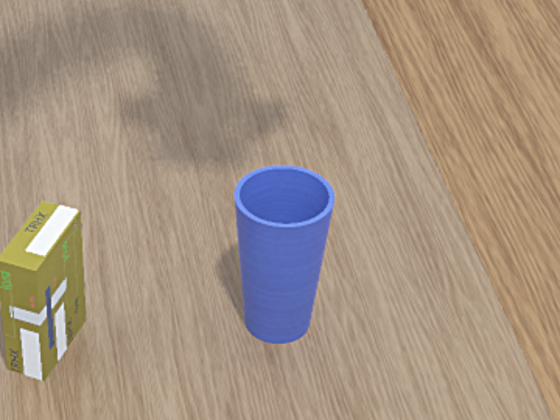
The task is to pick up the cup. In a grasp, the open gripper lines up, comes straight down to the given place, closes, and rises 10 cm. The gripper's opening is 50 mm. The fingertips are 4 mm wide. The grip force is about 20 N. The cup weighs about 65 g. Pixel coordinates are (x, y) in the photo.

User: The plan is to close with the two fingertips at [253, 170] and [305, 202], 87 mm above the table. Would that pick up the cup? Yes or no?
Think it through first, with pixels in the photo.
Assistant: Way in: a finger hits the cup at [312, 173].
Answer: No
